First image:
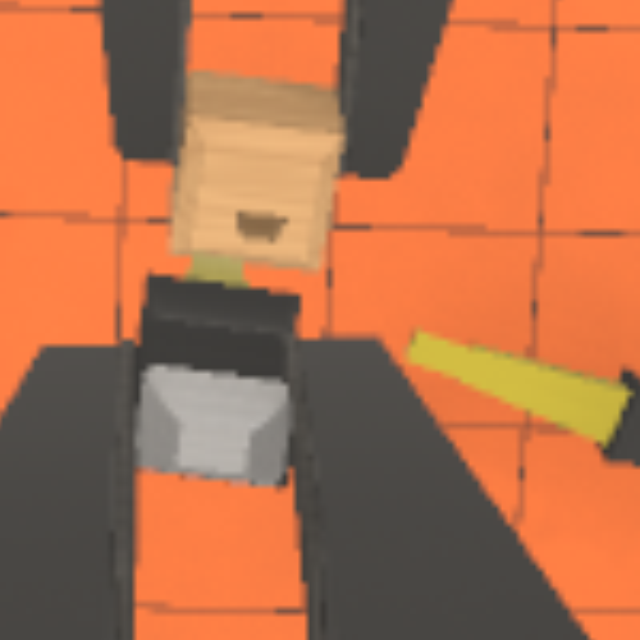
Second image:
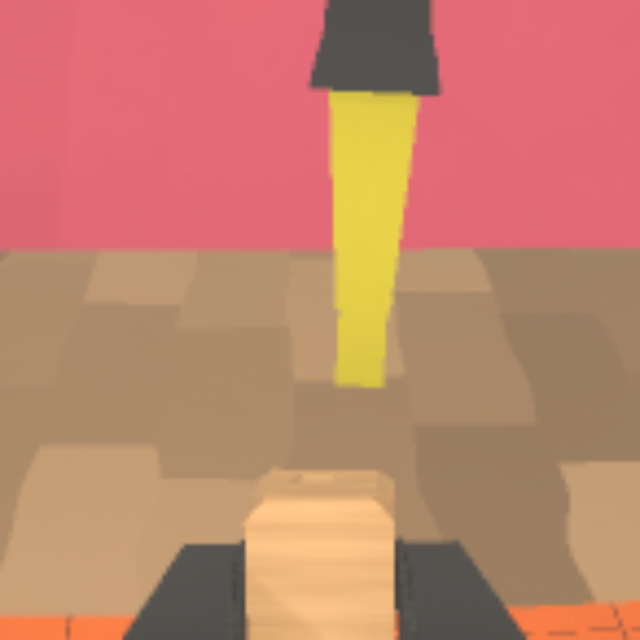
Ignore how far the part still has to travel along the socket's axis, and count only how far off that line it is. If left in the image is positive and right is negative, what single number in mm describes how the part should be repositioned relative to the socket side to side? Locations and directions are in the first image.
-4.8 mm

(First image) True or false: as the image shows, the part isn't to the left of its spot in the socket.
False

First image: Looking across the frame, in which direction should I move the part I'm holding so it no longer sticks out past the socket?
To the right.

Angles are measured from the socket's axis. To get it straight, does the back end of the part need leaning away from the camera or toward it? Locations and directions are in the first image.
Away from the camera

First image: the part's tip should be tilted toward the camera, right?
yes

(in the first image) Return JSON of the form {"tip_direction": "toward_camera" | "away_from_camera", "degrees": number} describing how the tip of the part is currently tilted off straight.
{"tip_direction": "away_from_camera", "degrees": 13.7}
